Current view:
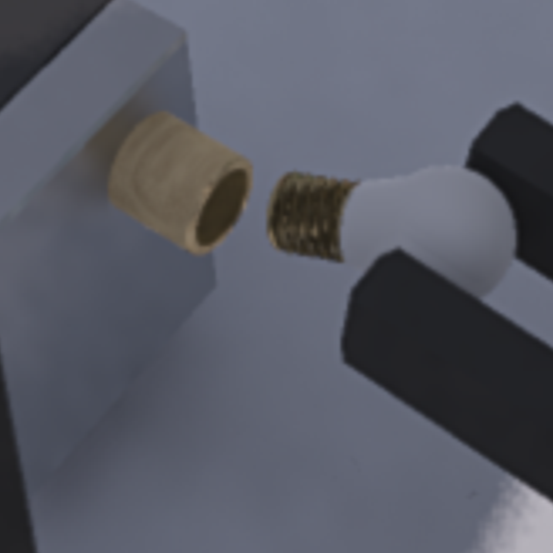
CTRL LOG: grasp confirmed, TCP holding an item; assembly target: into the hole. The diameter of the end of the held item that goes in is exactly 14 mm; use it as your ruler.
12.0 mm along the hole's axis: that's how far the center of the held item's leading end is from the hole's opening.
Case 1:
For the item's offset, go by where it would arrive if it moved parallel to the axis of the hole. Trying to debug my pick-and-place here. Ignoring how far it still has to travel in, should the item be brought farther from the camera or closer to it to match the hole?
Farther
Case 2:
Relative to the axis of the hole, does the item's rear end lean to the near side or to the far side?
Near side
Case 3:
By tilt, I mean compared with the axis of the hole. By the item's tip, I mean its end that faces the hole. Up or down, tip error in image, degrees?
Down 18°
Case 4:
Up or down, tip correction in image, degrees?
Up 18°
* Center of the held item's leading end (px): x=284, y=211
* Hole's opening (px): x=222, y=207
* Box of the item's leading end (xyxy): [264, 171, 302, 251]
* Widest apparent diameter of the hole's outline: 88 px
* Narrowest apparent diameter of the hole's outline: 35 px
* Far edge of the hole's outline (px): x=237, y=216
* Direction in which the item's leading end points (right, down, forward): [-0.88, -0.22, 0.43]
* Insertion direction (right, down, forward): [-0.81, -0.52, 0.29]
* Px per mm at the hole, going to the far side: 2.3
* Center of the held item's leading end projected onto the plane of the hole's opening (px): x=227, y=177
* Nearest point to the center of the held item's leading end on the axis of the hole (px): x=278, y=241
